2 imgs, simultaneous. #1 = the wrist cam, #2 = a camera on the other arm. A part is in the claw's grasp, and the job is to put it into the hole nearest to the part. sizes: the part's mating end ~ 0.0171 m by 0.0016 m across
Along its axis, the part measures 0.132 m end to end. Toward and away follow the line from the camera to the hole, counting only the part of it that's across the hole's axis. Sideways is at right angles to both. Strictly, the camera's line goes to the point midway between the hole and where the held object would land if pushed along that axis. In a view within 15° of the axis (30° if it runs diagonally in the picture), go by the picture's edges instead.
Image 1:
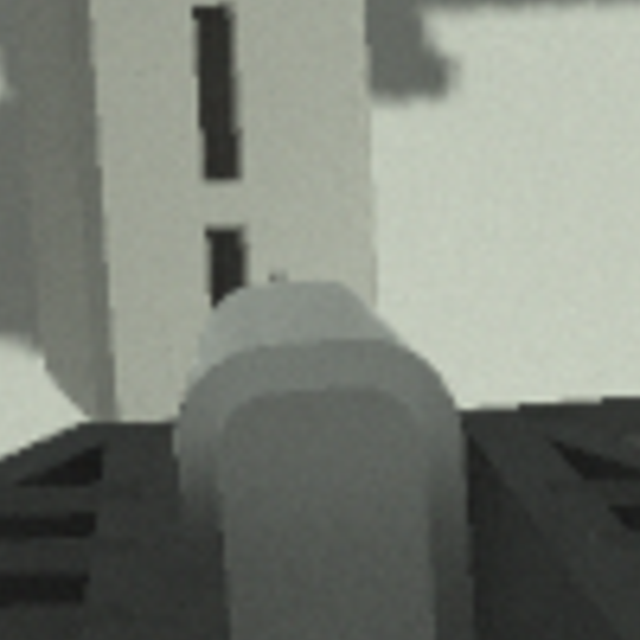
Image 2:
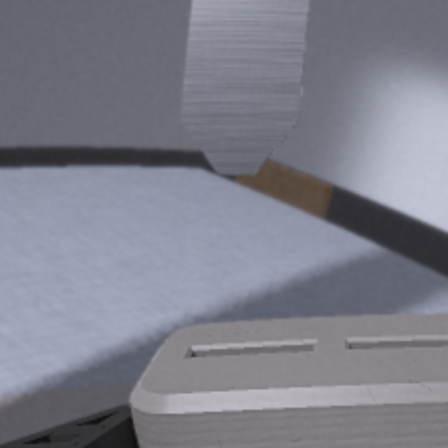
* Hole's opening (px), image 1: (229, 313)
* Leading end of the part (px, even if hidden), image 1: (283, 353)
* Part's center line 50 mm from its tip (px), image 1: (293, 400)
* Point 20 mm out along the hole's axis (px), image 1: (273, 339)
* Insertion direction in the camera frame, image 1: [-0.24, -0.32, 0.92]
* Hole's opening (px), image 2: (251, 348)
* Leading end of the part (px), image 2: (235, 174)
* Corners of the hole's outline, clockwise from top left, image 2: (192, 347), (314, 340), (313, 349), (188, 356)
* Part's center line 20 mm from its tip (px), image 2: (246, 42)
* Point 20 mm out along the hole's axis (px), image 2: (240, 221)
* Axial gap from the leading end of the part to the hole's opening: 27 mm
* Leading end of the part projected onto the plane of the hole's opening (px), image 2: (249, 346)
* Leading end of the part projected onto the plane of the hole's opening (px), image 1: (222, 317)

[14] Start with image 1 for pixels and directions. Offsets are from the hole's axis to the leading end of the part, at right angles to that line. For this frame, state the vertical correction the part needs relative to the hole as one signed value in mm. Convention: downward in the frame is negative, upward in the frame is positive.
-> +1 mm

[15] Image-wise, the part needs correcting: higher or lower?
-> Higher

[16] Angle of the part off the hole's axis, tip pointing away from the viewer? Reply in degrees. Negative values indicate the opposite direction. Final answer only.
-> +14

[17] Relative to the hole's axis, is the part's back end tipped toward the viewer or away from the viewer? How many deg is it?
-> Toward, 14°

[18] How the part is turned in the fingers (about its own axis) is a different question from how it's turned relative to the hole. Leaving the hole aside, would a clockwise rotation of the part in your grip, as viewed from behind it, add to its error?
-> No

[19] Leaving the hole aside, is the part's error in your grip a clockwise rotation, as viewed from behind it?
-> No
